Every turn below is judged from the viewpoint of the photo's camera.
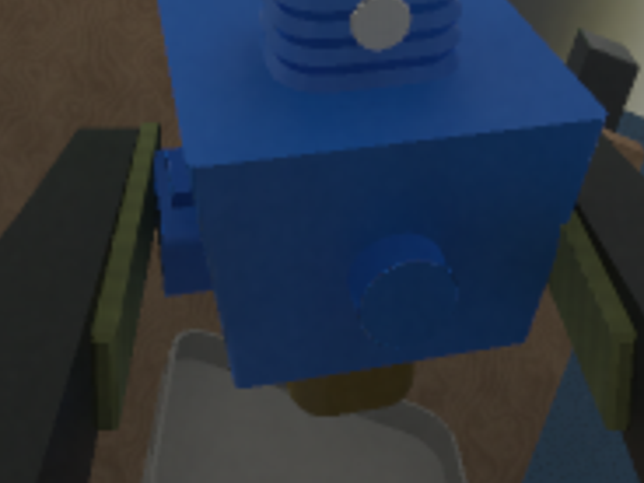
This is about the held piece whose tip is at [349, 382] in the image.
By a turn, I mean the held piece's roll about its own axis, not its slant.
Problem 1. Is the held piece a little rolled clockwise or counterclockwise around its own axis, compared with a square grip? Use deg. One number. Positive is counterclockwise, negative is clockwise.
11
